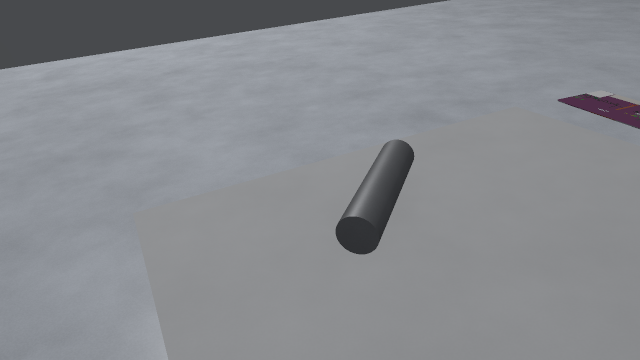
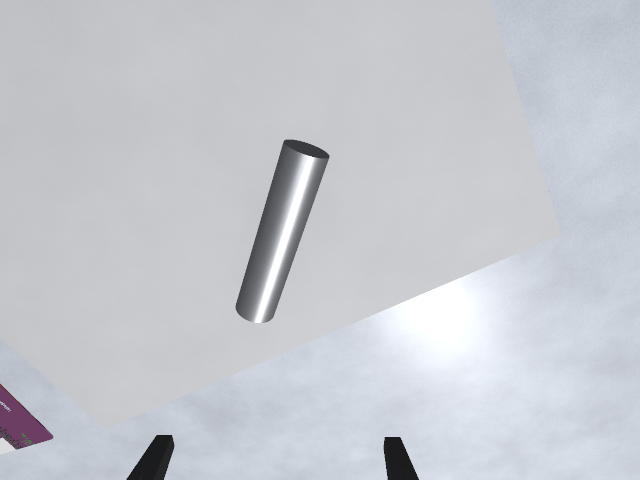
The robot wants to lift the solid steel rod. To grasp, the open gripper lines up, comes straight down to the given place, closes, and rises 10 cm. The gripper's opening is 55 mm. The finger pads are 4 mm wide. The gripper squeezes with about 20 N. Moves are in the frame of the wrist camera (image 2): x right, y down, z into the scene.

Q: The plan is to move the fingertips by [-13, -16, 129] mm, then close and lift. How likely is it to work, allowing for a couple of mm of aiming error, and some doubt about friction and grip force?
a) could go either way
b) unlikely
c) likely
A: a

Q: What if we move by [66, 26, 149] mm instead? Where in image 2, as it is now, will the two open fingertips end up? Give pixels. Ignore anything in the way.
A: [364, 363] and [450, 364]

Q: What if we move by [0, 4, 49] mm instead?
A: [220, 388] and [363, 389]

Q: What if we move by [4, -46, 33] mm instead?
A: [220, 257] and [380, 258]

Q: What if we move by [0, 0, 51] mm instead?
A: [221, 374] and [363, 375]
